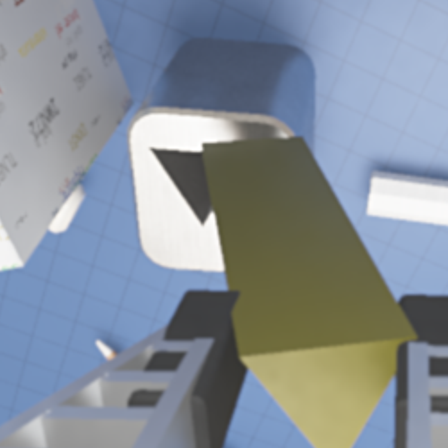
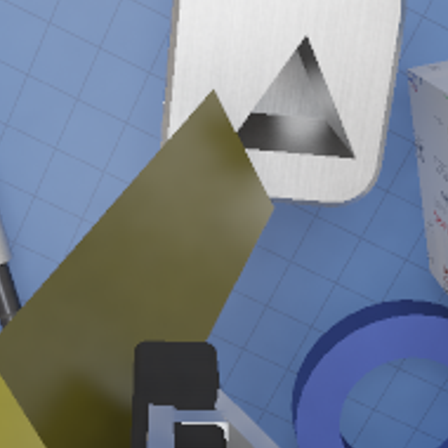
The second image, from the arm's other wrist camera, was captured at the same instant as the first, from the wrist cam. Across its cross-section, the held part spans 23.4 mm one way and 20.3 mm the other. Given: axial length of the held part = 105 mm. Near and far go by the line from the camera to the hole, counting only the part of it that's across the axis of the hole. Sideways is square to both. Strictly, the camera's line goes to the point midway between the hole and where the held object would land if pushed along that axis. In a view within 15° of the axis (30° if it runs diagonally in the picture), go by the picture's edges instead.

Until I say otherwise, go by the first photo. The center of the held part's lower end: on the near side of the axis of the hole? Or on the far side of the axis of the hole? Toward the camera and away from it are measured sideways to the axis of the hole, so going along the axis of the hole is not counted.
Near side

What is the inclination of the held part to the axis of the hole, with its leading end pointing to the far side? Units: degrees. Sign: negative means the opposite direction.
12.1

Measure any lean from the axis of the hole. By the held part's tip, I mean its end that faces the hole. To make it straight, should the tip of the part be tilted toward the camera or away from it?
The tip should be tilted 12.1° toward the camera.

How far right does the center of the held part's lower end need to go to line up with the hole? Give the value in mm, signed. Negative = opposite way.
-11.1

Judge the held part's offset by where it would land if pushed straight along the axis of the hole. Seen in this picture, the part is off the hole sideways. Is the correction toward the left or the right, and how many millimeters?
Toward the left, 11.1 mm

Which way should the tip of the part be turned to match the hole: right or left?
Right

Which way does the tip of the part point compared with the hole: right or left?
Left

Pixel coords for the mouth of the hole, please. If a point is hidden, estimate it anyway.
(199, 177)

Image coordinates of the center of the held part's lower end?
(254, 167)

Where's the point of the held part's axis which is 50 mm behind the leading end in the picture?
(281, 244)

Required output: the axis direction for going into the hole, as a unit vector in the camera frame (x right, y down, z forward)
[-0.01, -0.58, 0.81]

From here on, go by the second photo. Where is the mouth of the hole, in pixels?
(296, 114)

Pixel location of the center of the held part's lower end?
(211, 165)

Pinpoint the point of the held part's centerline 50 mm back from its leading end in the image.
(136, 269)

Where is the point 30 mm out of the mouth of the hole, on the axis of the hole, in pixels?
(314, 141)

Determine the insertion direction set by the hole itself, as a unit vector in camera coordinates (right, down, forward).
[0.02, -0.39, 0.92]

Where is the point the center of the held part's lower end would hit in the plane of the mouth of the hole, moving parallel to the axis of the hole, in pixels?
(209, 154)

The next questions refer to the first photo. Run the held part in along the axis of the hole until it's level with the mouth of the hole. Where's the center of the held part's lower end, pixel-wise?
(260, 149)

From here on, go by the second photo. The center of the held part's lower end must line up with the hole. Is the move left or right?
Right

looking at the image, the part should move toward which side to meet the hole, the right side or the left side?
the right side

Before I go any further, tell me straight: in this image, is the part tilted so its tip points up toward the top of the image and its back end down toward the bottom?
Yes
